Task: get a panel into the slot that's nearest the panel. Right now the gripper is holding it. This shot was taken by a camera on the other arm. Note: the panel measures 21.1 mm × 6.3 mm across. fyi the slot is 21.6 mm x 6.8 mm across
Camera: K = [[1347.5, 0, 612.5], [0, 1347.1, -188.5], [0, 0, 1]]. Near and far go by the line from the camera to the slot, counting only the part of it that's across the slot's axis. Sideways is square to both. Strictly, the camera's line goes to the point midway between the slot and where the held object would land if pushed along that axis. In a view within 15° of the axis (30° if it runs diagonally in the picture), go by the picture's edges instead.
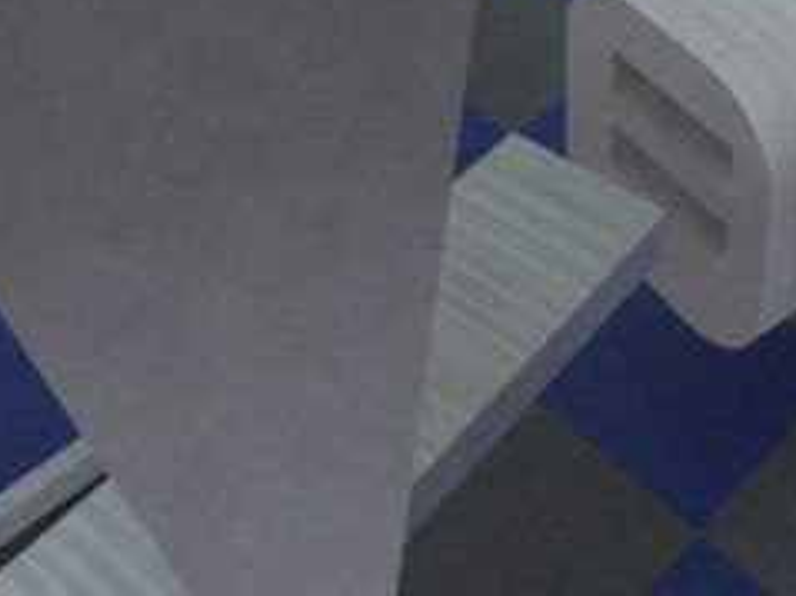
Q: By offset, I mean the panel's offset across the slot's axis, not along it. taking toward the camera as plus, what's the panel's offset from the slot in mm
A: -1.9 mm
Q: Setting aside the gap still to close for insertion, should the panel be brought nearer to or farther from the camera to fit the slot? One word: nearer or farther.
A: nearer
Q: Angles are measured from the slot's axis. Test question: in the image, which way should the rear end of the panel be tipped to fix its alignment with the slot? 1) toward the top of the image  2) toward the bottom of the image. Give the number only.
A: 1
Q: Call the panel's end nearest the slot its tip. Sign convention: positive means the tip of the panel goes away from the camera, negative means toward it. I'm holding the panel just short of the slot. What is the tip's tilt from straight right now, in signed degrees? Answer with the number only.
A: 13
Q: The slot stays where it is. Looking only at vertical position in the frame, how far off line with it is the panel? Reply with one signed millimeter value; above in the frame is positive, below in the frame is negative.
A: -2.6 mm
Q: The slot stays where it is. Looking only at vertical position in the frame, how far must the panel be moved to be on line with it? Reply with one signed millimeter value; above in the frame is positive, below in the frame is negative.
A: +2.6 mm
